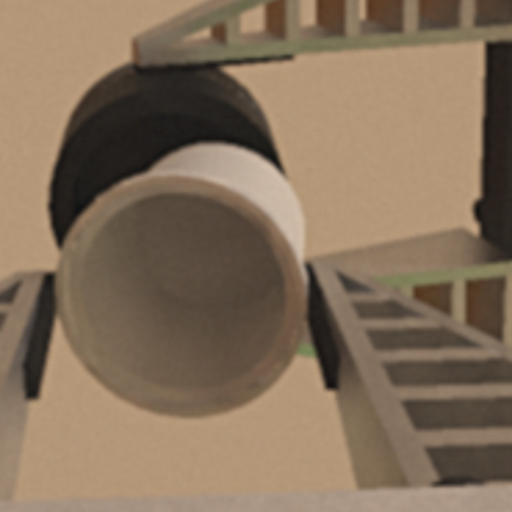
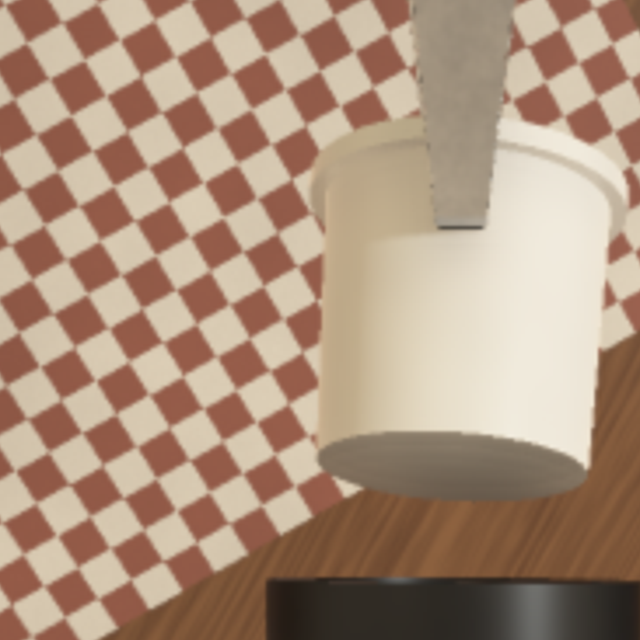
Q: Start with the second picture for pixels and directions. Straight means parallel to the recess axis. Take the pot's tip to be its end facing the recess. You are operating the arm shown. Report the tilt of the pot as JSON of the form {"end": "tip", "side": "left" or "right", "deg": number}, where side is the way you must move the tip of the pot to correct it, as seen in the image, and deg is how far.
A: {"end": "tip", "side": "right", "deg": 3}
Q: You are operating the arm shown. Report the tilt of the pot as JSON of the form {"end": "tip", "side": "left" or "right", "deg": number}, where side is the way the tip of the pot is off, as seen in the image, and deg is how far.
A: {"end": "tip", "side": "left", "deg": 3}
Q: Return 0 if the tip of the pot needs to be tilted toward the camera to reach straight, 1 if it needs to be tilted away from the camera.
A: 1
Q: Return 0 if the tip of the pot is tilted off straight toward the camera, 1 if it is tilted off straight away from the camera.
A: 0
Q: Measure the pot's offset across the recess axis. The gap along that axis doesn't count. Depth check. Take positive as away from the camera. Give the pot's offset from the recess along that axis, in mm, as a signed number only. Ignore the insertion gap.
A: -6
